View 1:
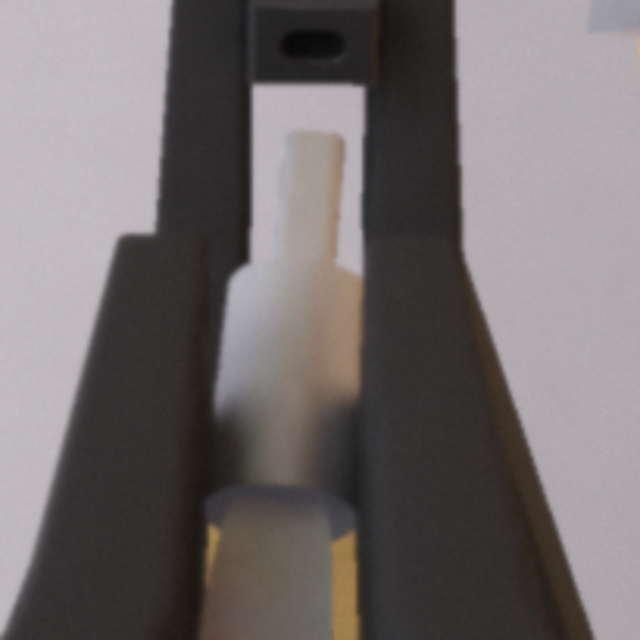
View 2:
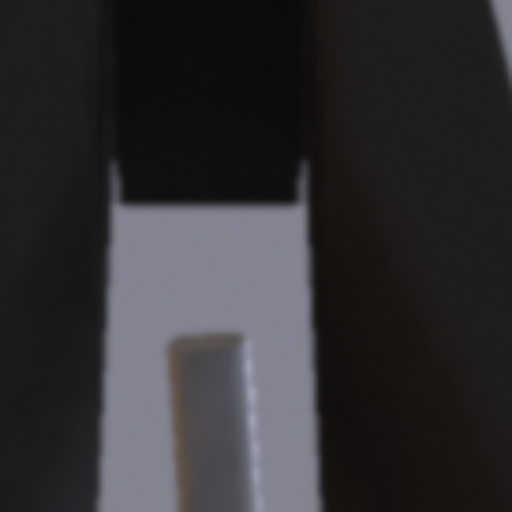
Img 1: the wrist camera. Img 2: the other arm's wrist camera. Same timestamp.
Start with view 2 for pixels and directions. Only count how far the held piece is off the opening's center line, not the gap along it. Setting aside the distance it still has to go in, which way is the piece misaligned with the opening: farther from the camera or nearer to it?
Nearer
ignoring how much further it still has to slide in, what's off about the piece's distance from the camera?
it's too close
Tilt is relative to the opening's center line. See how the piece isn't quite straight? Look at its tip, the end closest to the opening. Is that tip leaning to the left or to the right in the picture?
Left
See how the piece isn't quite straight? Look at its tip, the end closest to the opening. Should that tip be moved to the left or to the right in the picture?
Right
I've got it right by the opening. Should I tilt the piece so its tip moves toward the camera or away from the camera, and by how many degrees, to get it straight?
Tip toward the camera, 15.3°
